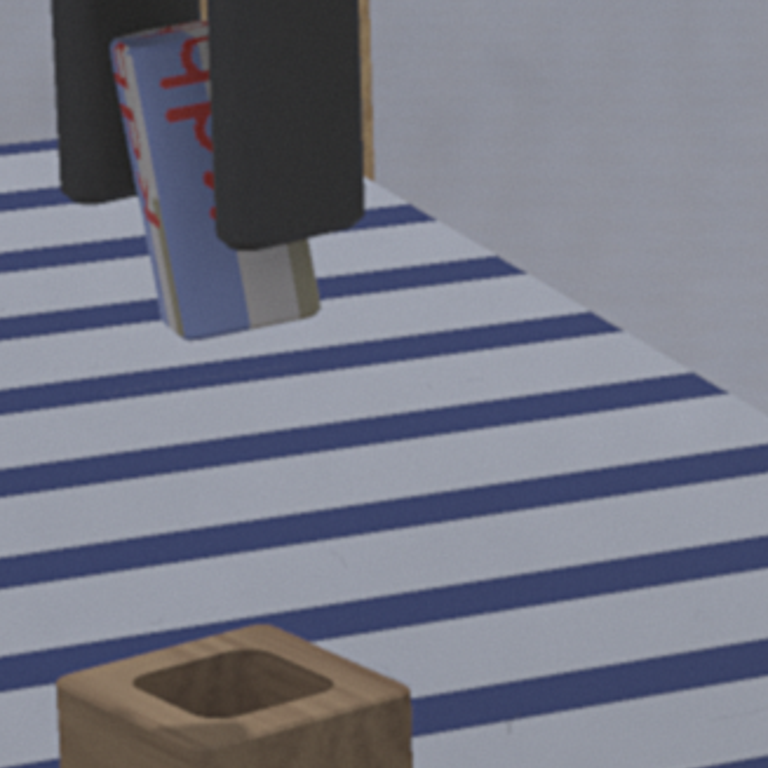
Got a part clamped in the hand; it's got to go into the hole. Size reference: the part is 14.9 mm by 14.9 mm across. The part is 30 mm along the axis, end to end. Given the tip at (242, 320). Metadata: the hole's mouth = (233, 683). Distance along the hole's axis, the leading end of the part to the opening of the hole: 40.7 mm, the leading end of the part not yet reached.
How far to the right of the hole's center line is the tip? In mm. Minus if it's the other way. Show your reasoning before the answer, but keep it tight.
Tip at (242, 320), hole at (233, 683)
Gap along the axis ≈ 40.7 mm
Pushed straight in, it lands at (255, 689)
Its miss has a component of 22.5 px right
Scale that way ≈ 9.52 px/mm
Offset = 22.5 / 9.52 = 2.4 mm
Answer: 2.4
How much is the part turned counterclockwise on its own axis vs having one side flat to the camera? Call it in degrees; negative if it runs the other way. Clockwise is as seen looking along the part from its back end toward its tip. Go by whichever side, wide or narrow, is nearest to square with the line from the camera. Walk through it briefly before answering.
Across its tip, its midline runs from (177, 333) to (306, 306)
Square to the camera, that would run from (176, 331) to (308, 308)
So it's rolled about 8° counterclockwise
Answer: 8
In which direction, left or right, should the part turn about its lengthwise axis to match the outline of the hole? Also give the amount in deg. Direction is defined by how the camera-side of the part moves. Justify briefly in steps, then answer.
Across its tip, its midline runs from (177, 333) to (306, 306)
Matched to the hole, that would run from (187, 335) to (296, 304)
So it's rolled about 24° left
Answer: right, 24 degrees
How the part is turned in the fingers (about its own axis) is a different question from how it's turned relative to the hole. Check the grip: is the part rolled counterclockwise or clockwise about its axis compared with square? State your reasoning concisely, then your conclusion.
Across its tip, its midline runs from (177, 333) to (306, 306)
Square in the fingers, that would run from (190, 336) to (293, 304)
So it's rolled about 28° clockwise
Answer: clockwise
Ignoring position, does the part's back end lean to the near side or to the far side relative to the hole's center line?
far side
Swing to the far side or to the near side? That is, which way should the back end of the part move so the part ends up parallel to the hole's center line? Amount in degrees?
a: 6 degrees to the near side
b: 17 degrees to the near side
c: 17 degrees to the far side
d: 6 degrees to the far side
a
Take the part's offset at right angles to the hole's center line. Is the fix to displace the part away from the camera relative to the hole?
Yes
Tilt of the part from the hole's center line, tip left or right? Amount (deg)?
right, 8 degrees
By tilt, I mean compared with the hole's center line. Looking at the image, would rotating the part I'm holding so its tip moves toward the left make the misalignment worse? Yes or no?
No
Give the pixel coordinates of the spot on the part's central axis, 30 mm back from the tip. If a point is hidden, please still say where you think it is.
(188, 33)
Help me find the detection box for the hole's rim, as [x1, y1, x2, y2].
[119, 644, 347, 724]
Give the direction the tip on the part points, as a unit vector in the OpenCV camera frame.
[0.15, 0.96, 0.25]
